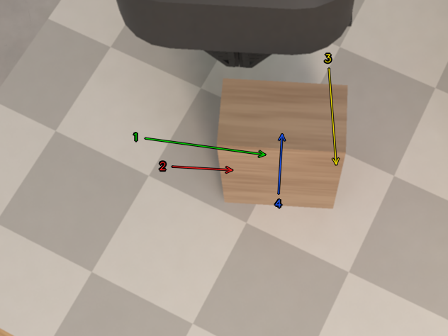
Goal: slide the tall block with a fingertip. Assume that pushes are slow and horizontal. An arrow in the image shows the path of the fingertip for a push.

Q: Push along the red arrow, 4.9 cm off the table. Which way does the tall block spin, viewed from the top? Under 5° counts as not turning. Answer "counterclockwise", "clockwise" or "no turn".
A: counterclockwise

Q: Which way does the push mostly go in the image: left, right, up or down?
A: right

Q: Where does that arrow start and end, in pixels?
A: From (172, 166) to (231, 170)
